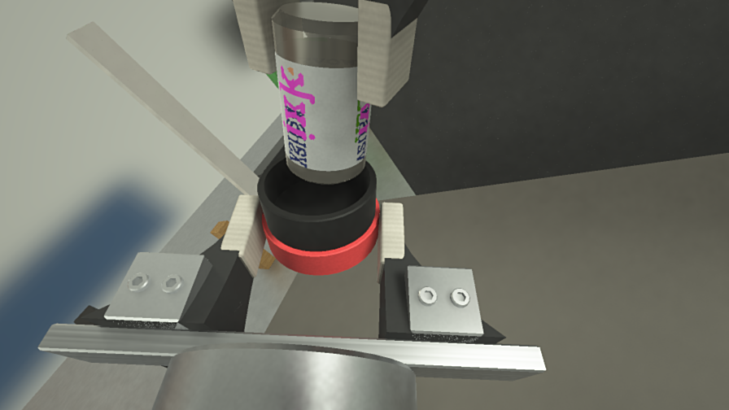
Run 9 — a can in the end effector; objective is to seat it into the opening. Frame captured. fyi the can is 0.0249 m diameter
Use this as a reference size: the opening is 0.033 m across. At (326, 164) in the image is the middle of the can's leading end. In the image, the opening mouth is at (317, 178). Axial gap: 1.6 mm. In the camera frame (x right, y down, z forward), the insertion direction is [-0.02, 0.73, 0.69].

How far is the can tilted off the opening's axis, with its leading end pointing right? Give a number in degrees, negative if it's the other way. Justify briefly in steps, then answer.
Leading end at (326, 164)
30 mm back along its center line: (326, 68)
If it were straight, that would be at (317, 68)
The difference has a component of 9.3 px right
At about 3.92 px/mm, that's 9.3 / 3.92 = 2.4 mm
Its back end leans asin(2.4 / 30) = 5° that way, so its leading end points left
So: -5
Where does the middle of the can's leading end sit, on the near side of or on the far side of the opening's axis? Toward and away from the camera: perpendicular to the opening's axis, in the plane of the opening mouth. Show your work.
Leading end at (326, 164), opening at (317, 178)
Gap along the axis ≈ 1.6 mm
Pushed straight in, it lands at (327, 168)
Its miss has a component of 9.1 px to the far side
Scale that way ≈ 1.89 px/mm
Offset = 9.1 / 1.89 = 4.8 mm
So: Far side
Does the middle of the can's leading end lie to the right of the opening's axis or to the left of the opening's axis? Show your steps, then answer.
Leading end at (326, 164), opening at (317, 178)
Gap along the axis ≈ 1.6 mm
Pushed straight in, it lands at (327, 168)
Its miss has a component of 10.1 px right
Scale that way ≈ 3.14 px/mm
Offset = 10.1 / 3.14 = 3.2 mm
So: Right
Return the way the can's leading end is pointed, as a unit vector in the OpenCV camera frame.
[-0.09, 0.74, 0.66]
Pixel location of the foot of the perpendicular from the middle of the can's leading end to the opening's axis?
(317, 174)
